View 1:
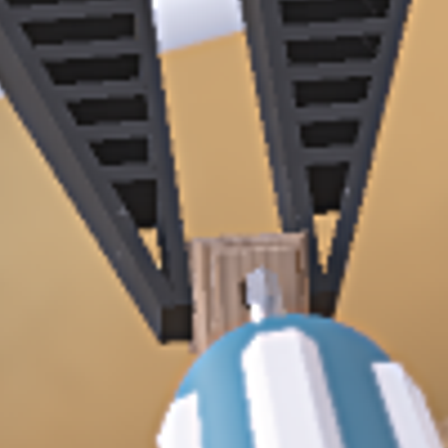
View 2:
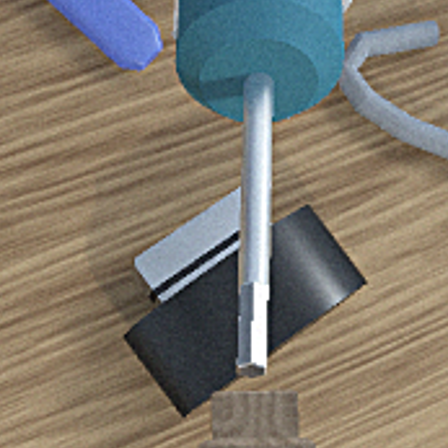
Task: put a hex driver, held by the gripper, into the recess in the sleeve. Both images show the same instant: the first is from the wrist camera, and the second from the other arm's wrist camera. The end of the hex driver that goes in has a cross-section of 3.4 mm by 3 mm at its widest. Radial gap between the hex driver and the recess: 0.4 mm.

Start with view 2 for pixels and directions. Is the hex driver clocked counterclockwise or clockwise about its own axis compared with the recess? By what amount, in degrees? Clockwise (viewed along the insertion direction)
Hard to tell from this view: probably between 10 degrees clockwise and 22 degrees counterclockwise. A closer look or another angle would help.
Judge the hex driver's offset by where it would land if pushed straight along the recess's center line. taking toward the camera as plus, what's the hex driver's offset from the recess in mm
+1 mm
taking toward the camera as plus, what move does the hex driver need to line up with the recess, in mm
-1 mm
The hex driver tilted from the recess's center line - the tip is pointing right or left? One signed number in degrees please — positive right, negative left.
-3
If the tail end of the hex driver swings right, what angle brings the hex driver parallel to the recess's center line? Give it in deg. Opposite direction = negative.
-3
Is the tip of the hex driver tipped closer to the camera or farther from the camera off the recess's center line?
closer
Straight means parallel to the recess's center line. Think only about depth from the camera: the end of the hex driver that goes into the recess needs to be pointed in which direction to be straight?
Away from the camera
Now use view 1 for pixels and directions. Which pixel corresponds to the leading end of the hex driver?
[262, 282]
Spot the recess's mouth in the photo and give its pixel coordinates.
[258, 294]
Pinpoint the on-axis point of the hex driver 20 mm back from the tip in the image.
[274, 345]
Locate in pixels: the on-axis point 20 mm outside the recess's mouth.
[281, 292]
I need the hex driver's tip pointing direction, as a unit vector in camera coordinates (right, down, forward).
[-0.03, -0.42, 0.91]
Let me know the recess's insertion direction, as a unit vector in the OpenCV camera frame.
[-0.07, -0.13, 0.99]
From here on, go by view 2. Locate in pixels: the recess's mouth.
[252, 398]
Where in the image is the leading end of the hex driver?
[251, 371]
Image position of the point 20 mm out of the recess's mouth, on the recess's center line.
[247, 215]
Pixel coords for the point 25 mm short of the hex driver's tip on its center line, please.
[256, 178]
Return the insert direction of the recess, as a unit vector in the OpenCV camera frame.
[0.02, 0.99, -0.11]
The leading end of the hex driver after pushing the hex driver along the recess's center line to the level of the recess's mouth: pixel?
[252, 396]
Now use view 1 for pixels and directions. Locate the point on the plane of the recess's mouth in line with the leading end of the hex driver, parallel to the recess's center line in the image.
[259, 282]
